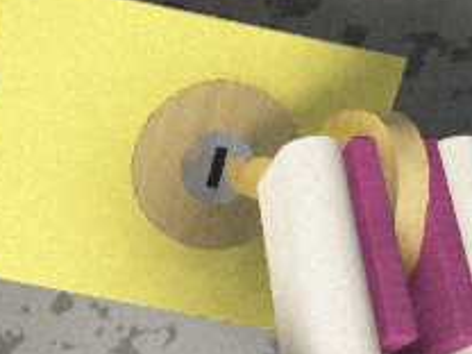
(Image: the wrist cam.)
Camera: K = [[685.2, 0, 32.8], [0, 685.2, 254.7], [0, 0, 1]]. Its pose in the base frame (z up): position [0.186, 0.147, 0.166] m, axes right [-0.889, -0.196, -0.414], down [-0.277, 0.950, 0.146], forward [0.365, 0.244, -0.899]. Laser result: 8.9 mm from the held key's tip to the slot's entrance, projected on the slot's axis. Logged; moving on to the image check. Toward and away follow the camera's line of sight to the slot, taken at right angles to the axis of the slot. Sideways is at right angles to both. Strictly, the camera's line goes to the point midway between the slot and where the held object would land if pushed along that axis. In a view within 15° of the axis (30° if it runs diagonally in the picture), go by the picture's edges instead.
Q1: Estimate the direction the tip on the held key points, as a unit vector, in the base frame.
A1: [0.46, 0.03, -0.89]
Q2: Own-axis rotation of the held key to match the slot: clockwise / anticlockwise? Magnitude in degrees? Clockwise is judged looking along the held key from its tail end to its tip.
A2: clockwise, 11.3 degrees
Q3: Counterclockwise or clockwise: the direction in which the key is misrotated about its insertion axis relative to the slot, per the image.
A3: counterclockwise
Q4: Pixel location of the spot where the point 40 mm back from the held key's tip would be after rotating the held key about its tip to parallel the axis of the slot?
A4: (339, 211)
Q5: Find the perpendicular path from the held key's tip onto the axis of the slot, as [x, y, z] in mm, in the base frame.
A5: [-0.2, 1.5, -0.1]
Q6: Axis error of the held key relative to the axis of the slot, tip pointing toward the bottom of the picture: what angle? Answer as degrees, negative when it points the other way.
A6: 2.4
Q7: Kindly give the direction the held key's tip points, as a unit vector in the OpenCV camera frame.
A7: [-0.05, -0.22, 0.97]
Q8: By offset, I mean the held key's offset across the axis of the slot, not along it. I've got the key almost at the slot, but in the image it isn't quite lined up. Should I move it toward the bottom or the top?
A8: bottom
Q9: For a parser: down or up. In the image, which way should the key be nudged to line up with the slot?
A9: down
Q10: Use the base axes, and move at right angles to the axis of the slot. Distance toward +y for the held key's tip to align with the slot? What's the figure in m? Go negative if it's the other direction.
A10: 0.0015
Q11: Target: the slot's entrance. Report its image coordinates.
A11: (217, 167)
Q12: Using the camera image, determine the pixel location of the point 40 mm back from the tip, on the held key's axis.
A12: (358, 202)
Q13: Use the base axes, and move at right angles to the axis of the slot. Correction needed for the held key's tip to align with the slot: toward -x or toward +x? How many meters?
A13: -x, 0.0002 m
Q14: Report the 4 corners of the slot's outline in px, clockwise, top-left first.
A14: (216, 145), (228, 148), (217, 189), (205, 186)
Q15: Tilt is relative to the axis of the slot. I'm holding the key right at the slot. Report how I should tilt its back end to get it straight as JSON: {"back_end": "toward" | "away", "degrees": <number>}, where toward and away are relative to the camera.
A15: {"back_end": "toward", "degrees": 2.0}
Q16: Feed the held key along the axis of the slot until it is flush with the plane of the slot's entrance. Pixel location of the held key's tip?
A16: (217, 159)
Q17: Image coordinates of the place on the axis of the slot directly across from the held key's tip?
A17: (231, 174)
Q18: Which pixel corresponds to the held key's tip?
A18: (232, 165)
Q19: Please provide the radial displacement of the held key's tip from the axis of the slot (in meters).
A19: 0.0015 m
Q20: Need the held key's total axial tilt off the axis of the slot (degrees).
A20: 3.1 degrees
